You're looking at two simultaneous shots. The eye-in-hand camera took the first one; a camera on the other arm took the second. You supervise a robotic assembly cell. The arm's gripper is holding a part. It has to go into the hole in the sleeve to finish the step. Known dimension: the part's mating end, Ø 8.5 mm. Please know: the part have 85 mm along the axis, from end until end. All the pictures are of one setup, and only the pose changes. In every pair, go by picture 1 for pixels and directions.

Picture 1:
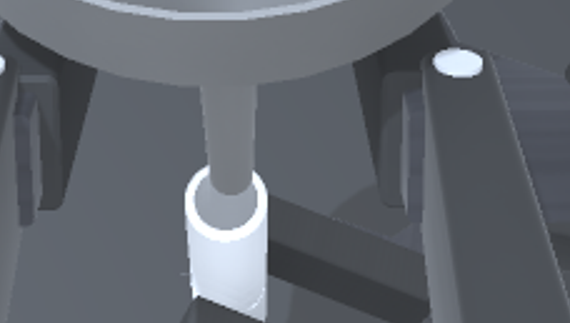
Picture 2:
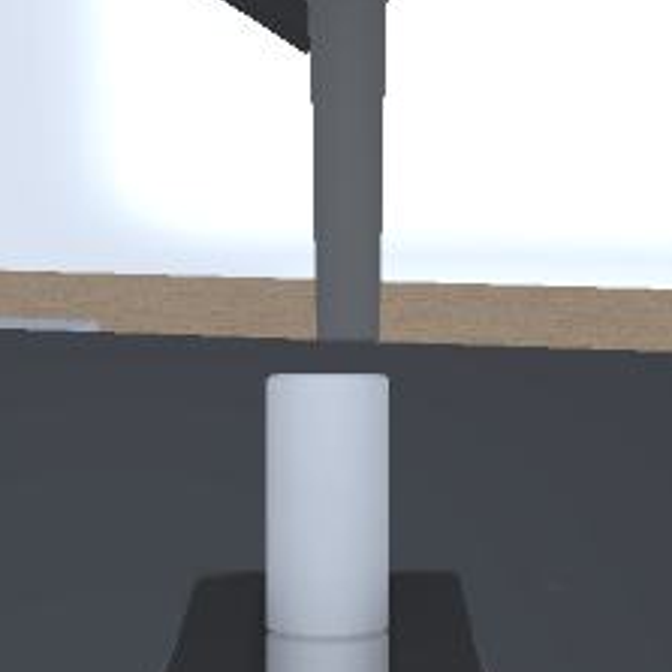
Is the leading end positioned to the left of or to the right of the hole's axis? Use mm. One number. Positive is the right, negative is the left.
0.9
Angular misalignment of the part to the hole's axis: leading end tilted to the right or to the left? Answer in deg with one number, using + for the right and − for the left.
0
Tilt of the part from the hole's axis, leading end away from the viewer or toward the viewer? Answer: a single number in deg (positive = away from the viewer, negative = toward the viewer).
0
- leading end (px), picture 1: [231, 174]
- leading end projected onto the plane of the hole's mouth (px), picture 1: [231, 186]

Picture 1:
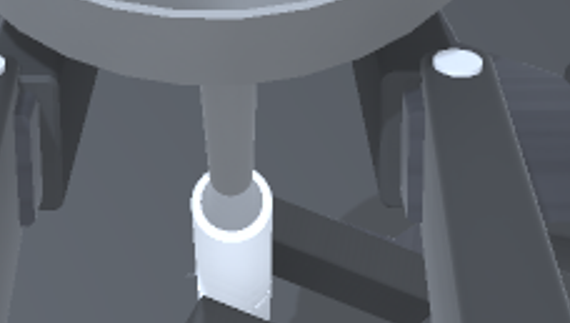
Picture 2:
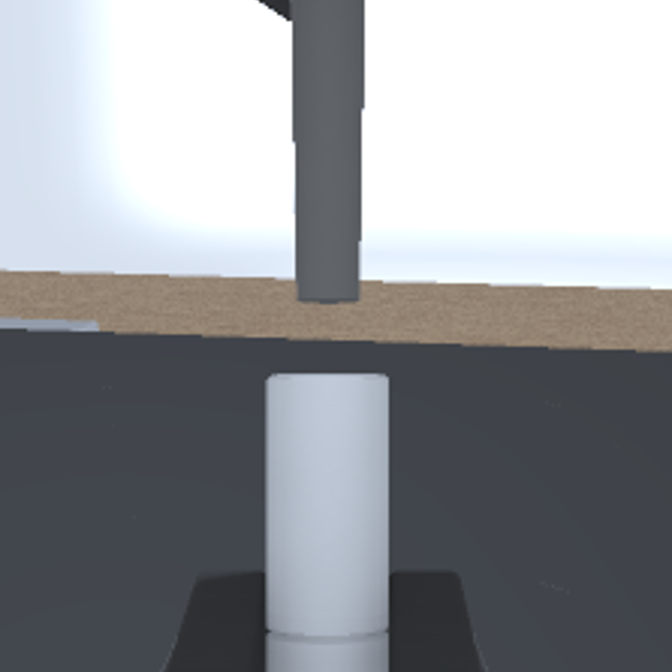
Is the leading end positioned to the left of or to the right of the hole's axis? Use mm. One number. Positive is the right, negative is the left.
0.0
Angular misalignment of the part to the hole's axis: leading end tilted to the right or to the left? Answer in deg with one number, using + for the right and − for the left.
0
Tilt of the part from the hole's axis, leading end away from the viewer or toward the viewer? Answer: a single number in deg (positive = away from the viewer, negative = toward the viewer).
0
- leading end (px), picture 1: [231, 175]
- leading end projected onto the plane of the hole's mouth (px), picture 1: [231, 200]
